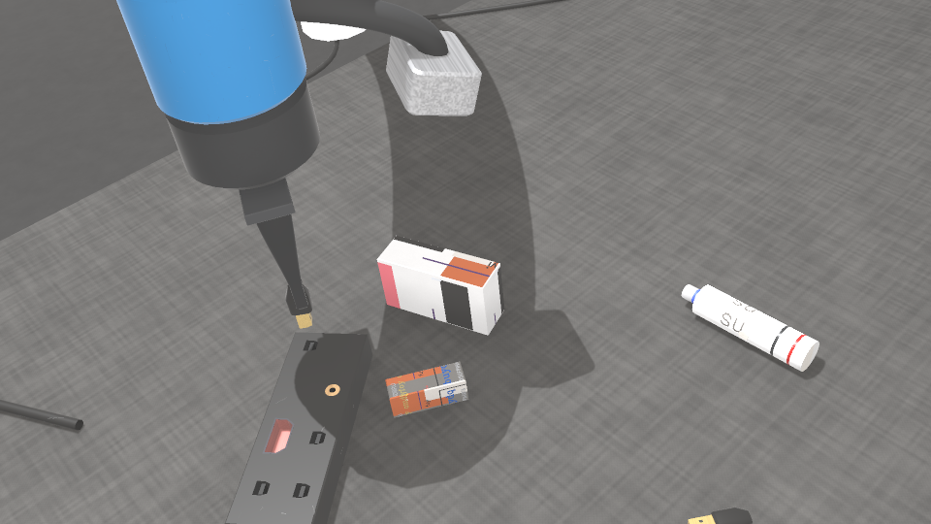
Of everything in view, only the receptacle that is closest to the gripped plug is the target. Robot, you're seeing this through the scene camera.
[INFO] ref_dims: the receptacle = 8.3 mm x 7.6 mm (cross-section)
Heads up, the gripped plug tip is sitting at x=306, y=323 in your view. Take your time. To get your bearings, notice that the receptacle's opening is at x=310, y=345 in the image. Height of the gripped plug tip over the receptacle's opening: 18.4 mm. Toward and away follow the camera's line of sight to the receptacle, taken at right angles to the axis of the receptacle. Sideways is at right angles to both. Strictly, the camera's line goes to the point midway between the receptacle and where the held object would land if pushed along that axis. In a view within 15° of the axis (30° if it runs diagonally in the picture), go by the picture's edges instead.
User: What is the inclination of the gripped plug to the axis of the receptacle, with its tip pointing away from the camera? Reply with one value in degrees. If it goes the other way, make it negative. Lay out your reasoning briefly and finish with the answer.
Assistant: If it were straight, the gripped plug would be seen about 46° from end-on
It's seen about 46° from end-on
Its top leans 46 - 46 = 0°
So: 0
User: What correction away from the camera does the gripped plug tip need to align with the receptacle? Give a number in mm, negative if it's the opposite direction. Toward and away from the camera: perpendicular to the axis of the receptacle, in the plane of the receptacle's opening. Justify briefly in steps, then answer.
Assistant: Tip at x=306, y=323, receptacle at x=310, y=345
Gap along the axis ≈ 18.4 mm
Pushed straight in, it lands at x=312, y=344
Its miss has a component of 0.5 px farther from the camera
Scale that way ≈ 1.19 px/mm
Offset = 0.5 / 1.19 = 0.4 mm
So: -0.4
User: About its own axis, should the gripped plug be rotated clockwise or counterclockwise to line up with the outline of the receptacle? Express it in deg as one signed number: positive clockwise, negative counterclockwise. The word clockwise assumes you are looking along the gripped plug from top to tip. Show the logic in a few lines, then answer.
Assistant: Across its tip, its midline runs from x=299, y=324 to x=312, y=322
Matched to the receptacle, that would run from x=300, y=322 to x=312, y=323
So it's rolled about 14° counterclockwise
So: 14
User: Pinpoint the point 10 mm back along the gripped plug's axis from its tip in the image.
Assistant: x=302, y=311
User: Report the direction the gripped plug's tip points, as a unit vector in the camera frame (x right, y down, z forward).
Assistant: [0.10, 0.74, 0.67]
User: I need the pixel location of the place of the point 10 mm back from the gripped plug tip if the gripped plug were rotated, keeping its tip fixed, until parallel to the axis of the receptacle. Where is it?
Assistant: x=302, y=311
